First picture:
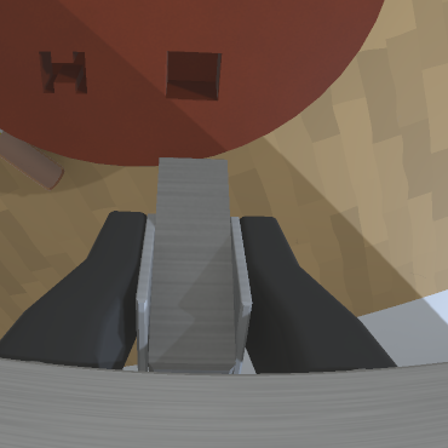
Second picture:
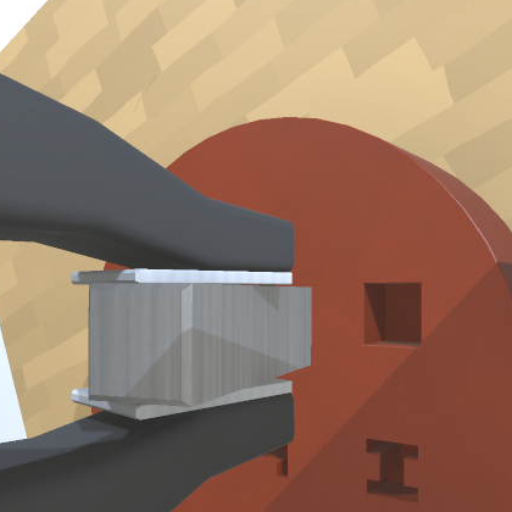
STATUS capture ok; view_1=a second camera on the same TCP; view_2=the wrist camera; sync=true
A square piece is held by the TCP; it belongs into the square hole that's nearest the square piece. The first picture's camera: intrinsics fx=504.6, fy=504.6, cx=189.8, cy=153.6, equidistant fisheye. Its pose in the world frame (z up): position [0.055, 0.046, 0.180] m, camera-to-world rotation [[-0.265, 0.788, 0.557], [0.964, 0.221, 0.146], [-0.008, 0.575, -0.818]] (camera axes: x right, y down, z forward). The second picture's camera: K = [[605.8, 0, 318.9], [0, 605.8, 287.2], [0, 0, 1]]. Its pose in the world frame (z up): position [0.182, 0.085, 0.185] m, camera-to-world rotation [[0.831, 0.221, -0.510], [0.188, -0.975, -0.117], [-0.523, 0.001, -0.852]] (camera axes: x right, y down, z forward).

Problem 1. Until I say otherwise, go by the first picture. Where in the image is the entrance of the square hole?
(192, 76)

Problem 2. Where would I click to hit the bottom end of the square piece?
(191, 176)

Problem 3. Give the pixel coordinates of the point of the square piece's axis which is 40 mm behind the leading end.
(190, 356)

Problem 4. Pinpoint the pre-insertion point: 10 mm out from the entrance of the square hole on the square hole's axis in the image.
(192, 92)

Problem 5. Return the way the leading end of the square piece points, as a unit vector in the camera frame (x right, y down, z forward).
[0.01, -0.76, 0.66]

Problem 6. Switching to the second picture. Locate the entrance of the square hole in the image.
(391, 314)

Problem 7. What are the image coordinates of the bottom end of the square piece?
(276, 325)

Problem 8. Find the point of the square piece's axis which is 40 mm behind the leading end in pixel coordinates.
(155, 341)

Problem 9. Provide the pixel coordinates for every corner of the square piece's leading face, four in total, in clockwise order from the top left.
(246, 291), (308, 292), (308, 359), (246, 357)

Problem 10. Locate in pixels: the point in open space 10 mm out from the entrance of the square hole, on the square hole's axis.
(373, 316)

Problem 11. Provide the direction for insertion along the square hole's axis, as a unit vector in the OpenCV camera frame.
[0.52, 0.00, 0.85]

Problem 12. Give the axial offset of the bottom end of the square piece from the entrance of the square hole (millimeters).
49 mm

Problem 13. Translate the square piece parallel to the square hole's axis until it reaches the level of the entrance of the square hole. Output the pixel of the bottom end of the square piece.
(389, 314)

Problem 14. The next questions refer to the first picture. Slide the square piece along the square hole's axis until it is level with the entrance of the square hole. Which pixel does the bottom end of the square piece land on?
(192, 75)

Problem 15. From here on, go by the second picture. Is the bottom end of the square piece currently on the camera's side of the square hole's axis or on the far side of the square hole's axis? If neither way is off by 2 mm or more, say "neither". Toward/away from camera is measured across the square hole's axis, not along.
neither

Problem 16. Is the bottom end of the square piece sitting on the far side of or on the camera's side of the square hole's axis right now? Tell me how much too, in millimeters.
0 mm

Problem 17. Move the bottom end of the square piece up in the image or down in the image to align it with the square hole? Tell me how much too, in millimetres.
0 mm

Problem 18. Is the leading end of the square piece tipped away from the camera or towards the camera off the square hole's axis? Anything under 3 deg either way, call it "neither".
away
